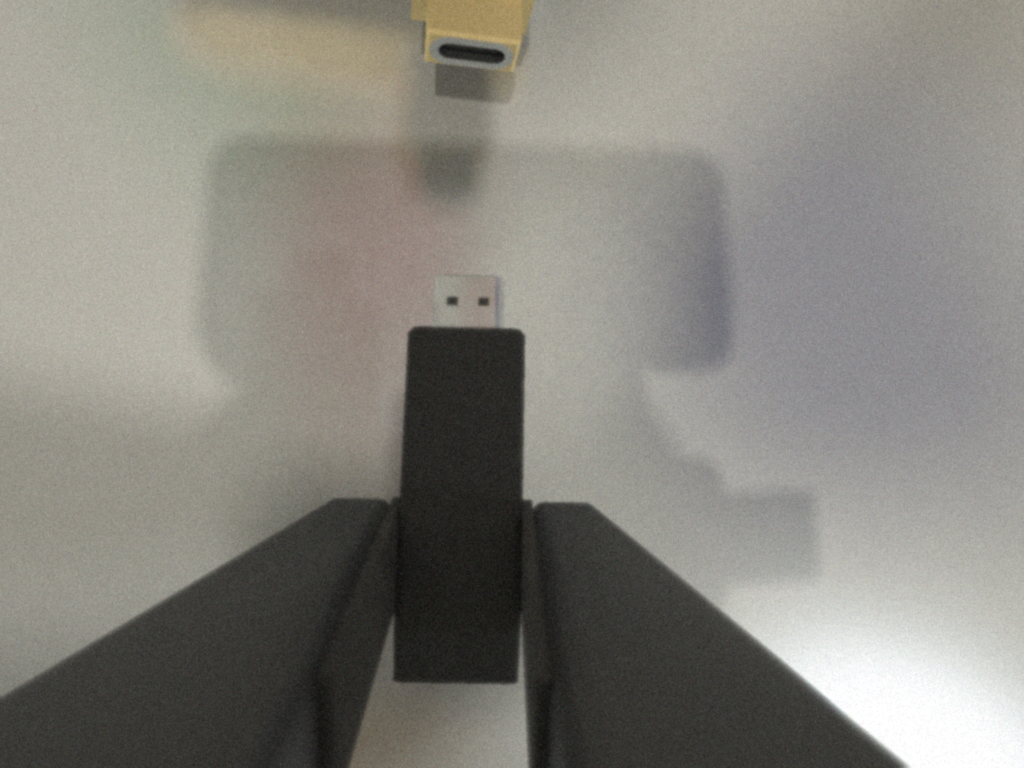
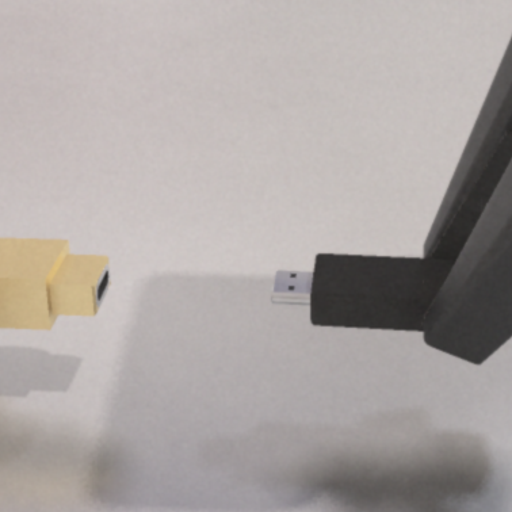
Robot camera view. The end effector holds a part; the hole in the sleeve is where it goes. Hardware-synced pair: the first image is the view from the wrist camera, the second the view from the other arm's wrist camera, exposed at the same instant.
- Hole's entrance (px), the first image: [471, 53]
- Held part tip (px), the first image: [469, 277]
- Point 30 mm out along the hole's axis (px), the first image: [466, 273]
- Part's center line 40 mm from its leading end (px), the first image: [458, 631]
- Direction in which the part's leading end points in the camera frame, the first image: [0.02, -0.98, 0.19]
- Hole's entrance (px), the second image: [102, 285]
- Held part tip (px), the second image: [273, 286]
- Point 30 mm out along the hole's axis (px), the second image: [268, 291]
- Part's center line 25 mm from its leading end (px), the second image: [416, 293]
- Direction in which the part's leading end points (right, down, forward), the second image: [-0.99, -0.04, 0.14]
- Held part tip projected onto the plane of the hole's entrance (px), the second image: [102, 280]
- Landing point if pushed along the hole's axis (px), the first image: [474, 49]
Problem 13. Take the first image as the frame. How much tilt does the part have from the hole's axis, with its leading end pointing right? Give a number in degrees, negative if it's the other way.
0
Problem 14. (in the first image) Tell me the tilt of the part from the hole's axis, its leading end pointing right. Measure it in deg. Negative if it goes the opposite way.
0
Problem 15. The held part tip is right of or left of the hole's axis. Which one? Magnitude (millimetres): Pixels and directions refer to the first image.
Right, 0.4 mm
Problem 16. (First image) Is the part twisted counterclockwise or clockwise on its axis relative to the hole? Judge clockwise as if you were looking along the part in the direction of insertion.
Counterclockwise
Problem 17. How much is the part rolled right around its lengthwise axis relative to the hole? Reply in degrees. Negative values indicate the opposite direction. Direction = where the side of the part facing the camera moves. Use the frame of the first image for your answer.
-9
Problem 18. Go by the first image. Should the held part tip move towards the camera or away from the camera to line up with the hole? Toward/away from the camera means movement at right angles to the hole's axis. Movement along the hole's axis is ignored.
Away
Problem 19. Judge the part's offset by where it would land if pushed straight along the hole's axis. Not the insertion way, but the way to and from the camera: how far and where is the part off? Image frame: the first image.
0.8 mm too close to the camera
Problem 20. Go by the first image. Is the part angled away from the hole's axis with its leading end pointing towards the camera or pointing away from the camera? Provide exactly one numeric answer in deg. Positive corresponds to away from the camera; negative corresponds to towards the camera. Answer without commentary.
-1
